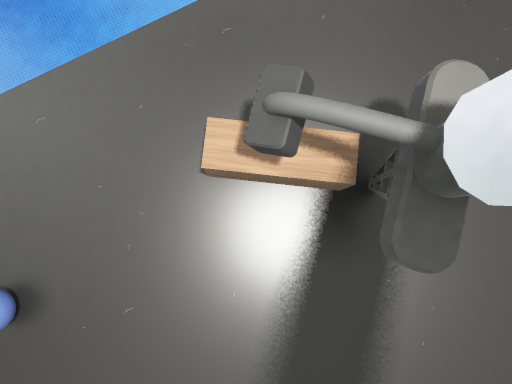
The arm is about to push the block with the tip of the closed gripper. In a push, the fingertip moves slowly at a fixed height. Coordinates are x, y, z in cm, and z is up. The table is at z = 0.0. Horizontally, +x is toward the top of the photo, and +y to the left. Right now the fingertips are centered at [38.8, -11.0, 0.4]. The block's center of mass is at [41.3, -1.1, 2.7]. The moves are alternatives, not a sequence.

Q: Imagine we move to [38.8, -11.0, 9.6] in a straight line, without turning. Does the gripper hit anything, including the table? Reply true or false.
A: false

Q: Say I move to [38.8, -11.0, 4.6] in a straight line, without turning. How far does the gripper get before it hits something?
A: All the way

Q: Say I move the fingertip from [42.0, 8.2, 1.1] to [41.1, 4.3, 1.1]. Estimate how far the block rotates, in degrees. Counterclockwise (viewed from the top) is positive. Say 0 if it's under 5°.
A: 0

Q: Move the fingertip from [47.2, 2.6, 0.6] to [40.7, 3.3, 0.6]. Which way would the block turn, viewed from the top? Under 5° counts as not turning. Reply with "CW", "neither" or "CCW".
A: CCW

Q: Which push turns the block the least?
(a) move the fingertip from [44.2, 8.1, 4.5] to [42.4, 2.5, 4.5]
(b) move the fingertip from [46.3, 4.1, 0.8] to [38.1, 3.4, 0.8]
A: (a)

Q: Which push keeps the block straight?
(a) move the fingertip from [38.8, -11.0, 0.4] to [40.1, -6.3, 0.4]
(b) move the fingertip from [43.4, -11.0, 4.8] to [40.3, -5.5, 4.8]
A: (a)

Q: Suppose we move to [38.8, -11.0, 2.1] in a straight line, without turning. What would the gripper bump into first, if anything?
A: Nothing

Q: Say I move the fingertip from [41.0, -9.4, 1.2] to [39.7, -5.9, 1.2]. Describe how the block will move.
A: It slides, and turns clockwise by about 10° (seen from above).

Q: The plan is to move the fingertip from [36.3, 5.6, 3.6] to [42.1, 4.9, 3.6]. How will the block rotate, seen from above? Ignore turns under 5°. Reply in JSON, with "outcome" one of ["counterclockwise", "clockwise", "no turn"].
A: {"outcome": "clockwise"}

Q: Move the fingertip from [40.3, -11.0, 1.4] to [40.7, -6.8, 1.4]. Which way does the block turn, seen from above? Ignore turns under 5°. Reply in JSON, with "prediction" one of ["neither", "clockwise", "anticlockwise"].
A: {"prediction": "neither"}
